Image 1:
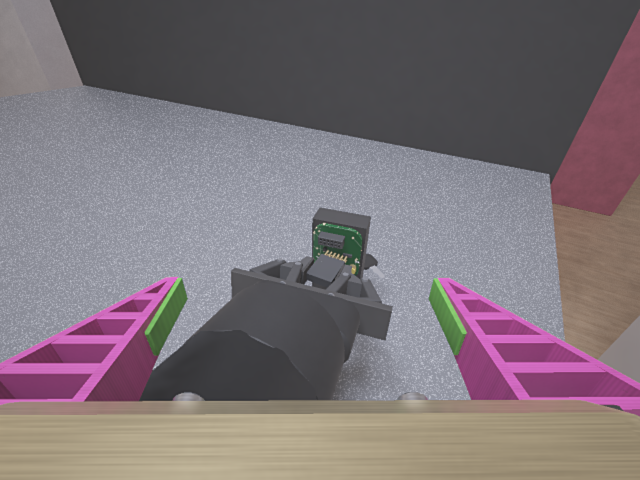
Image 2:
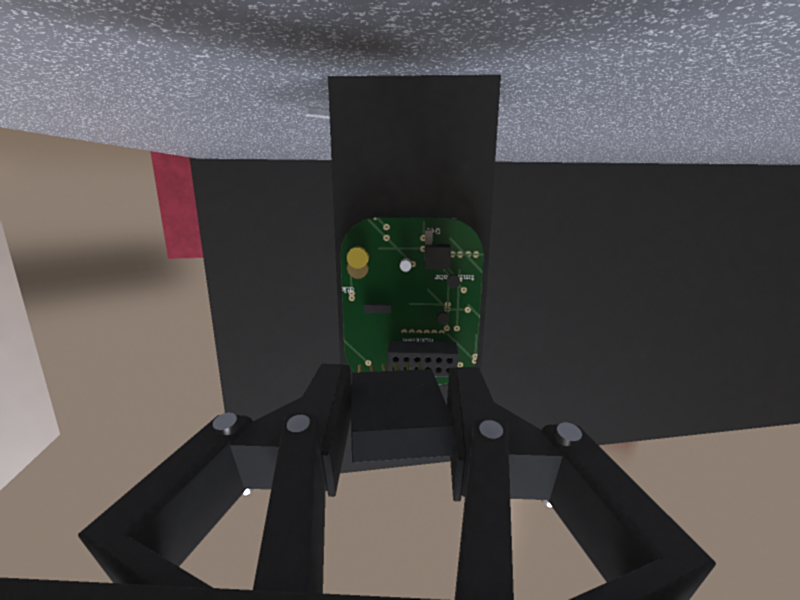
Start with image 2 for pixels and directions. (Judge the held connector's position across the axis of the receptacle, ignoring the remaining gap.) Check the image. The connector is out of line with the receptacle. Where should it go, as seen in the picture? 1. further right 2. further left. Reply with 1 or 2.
1

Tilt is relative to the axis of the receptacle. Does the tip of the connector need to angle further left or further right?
Further right

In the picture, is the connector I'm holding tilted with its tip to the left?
Yes

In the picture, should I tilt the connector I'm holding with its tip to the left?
No

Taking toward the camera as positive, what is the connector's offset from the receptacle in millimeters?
2.7 mm
